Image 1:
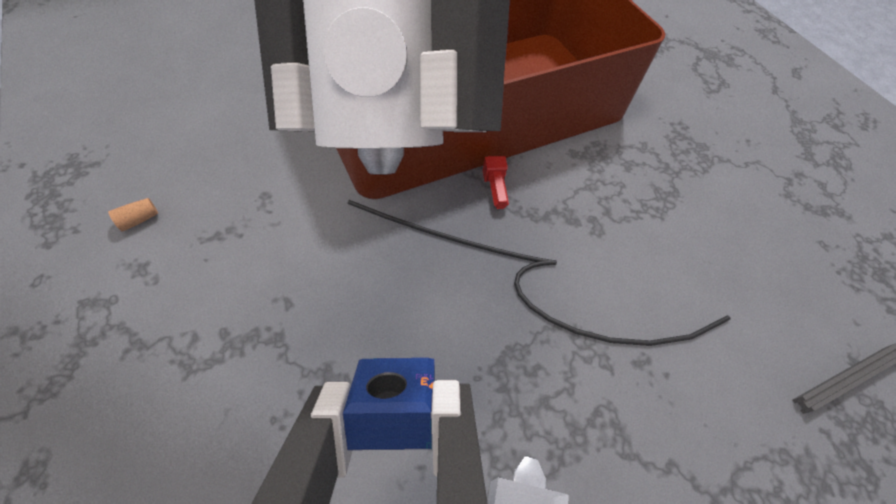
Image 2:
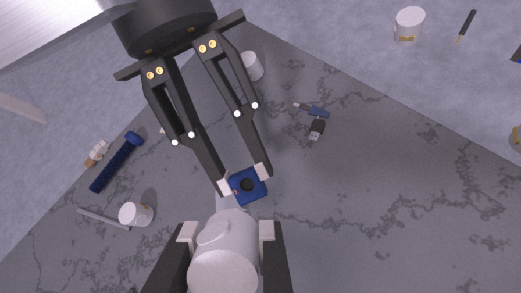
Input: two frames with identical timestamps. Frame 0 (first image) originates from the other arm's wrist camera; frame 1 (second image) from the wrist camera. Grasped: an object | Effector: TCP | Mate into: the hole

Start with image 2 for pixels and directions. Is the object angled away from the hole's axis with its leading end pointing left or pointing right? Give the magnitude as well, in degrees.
2.9° left
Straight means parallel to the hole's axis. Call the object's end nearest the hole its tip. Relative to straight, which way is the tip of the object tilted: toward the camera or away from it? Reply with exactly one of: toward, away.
toward
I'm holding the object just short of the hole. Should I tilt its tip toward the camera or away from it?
Away from the camera.
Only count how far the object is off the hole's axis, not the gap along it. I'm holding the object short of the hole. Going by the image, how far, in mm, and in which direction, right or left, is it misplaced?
0.8 mm, left
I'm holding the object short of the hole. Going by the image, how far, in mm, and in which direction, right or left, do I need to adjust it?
0.8 mm, right
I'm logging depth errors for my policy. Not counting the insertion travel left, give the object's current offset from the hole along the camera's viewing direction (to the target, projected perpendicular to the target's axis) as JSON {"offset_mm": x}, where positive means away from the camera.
{"offset_mm": 3.5}
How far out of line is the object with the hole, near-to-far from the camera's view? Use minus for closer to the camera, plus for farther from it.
+3.5 mm
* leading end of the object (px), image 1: [381, 172]
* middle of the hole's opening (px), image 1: [386, 385]
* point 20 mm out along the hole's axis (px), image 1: [381, 328]
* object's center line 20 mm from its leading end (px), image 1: [378, 88]
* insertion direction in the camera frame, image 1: [0.02, 0.93, 0.38]
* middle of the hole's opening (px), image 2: [246, 185]
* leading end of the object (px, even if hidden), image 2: [233, 226]
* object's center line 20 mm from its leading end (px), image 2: [228, 249]
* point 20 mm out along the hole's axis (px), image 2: [244, 193]
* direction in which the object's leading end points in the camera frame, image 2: [0.02, -0.27, 0.96]
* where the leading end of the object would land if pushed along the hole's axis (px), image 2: [244, 188]
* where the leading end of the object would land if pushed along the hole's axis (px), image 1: [396, 380]
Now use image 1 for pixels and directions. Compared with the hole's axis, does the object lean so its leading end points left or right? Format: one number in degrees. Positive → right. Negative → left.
-1.5
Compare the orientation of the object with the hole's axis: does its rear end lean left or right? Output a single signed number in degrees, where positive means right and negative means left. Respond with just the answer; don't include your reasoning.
1.5
